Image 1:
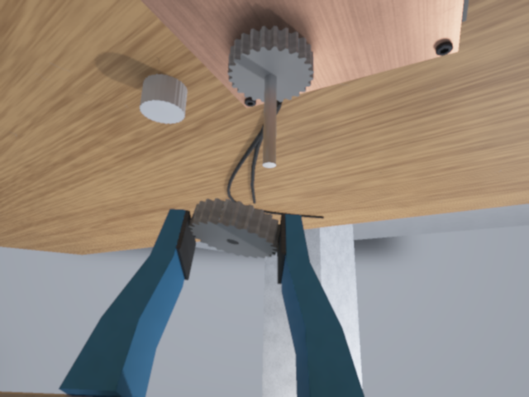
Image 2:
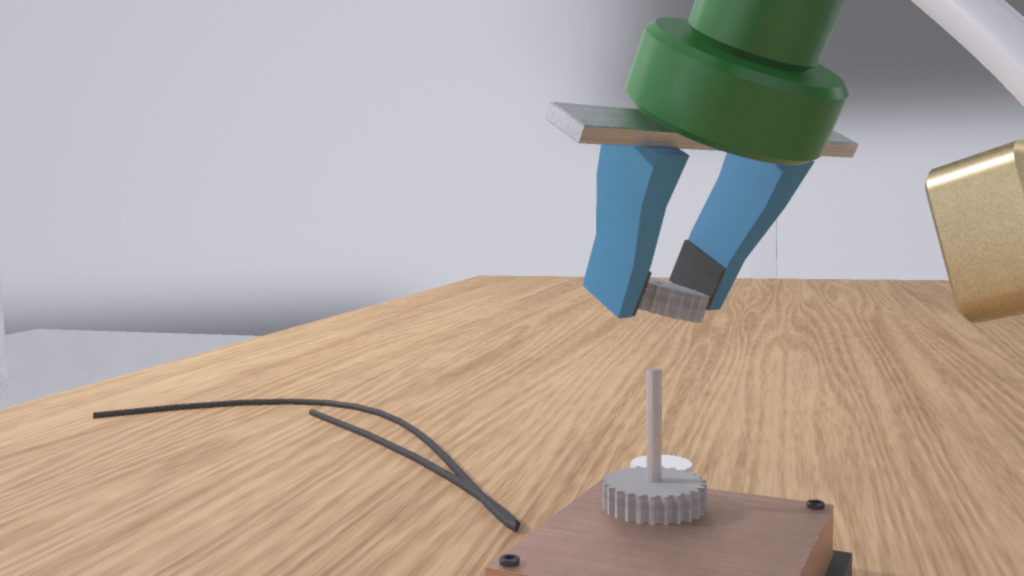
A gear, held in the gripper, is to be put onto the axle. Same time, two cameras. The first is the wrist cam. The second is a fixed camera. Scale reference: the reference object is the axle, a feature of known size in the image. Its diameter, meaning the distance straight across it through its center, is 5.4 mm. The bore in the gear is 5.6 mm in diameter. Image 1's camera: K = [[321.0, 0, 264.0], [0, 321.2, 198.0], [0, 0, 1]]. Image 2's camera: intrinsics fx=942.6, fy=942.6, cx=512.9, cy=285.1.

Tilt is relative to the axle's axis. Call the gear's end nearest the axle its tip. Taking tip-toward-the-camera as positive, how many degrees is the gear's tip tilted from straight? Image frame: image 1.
-10 degrees
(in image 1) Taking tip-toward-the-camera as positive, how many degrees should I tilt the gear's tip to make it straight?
10 degrees
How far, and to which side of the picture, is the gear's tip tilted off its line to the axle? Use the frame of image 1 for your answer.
12° to the right
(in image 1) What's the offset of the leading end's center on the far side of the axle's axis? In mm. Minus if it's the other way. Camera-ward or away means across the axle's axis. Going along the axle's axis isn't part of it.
+13.1
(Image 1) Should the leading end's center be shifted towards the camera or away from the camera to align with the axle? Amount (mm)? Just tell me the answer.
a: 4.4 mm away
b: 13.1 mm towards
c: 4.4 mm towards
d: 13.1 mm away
b
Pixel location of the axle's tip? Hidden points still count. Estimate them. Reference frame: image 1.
x=269, y=165
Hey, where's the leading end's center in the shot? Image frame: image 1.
x=238, y=219
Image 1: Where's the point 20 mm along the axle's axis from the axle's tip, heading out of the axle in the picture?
x=268, y=214
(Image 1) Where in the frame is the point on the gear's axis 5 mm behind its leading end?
x=235, y=230
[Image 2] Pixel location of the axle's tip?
x=654, y=369
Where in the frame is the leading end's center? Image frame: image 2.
x=653, y=308
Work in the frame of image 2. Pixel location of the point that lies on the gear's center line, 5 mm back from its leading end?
x=657, y=295
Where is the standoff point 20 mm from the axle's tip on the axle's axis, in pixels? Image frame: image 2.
x=654, y=313
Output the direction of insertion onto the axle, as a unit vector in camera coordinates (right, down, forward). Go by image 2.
[0.01, 1.00, 0.10]
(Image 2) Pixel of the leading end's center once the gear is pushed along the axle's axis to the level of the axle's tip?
x=653, y=360
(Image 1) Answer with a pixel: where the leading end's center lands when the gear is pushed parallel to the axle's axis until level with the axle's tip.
x=240, y=175
